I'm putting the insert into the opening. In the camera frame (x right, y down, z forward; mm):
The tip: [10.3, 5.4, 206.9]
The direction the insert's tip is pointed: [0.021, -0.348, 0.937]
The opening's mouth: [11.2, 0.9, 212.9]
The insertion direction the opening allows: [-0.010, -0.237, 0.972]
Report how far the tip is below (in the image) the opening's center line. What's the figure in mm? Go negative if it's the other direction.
3.0

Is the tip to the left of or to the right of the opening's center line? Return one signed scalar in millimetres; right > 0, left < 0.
-1.0

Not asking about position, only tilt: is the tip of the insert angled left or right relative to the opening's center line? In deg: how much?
Right, 1.8°

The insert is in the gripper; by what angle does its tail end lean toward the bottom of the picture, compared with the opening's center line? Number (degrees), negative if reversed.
6.7
